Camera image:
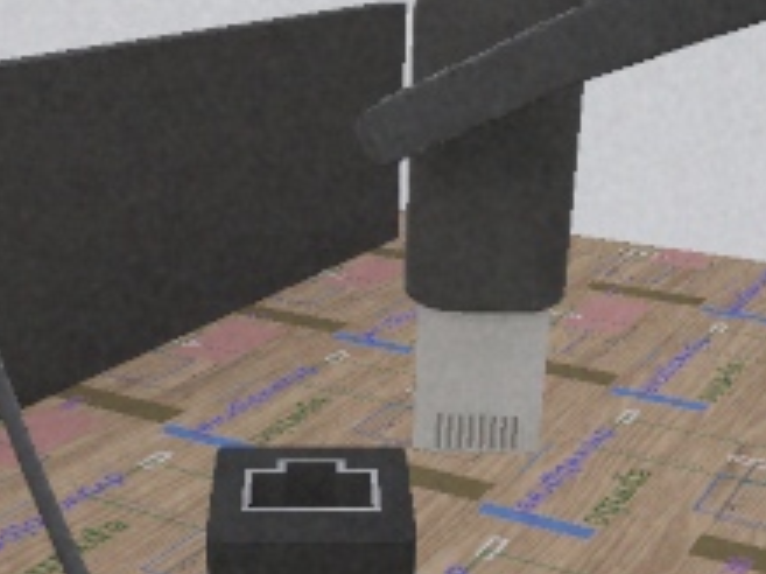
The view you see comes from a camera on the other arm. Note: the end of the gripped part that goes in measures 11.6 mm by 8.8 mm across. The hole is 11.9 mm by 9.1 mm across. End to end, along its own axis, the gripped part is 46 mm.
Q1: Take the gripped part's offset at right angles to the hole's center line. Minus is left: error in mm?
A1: 15.6 mm
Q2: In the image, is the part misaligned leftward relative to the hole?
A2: No
